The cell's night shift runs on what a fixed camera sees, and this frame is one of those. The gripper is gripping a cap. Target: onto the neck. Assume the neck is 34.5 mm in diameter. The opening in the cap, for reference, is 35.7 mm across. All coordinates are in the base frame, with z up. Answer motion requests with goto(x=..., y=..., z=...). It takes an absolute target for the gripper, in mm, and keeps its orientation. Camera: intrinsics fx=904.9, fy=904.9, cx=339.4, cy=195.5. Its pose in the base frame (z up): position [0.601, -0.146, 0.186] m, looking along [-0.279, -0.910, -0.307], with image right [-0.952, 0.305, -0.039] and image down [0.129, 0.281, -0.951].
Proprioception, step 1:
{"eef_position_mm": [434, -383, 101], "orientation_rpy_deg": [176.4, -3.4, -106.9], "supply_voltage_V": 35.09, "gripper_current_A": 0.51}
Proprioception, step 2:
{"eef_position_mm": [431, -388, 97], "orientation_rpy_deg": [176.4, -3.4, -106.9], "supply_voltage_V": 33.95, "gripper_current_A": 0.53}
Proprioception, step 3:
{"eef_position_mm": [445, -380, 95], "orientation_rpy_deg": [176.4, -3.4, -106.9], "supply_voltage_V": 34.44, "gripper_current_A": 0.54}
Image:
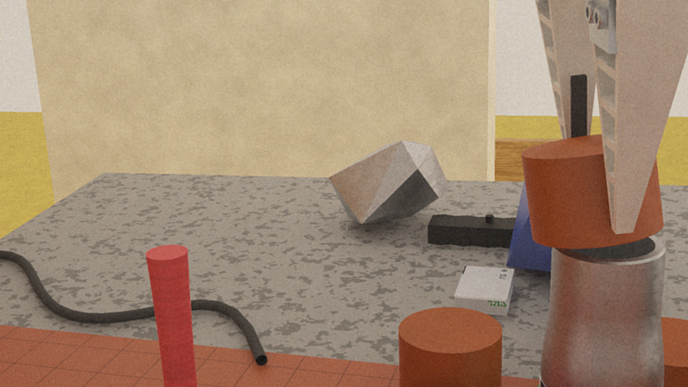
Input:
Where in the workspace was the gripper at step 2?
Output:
[431, -388, 97]
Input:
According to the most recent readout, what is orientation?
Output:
[176.4, -3.4, -106.9]
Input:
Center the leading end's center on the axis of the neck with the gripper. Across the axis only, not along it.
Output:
goto(x=441, y=-379, z=95)
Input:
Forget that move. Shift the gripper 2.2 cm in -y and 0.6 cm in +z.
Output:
goto(x=445, y=-402, z=101)
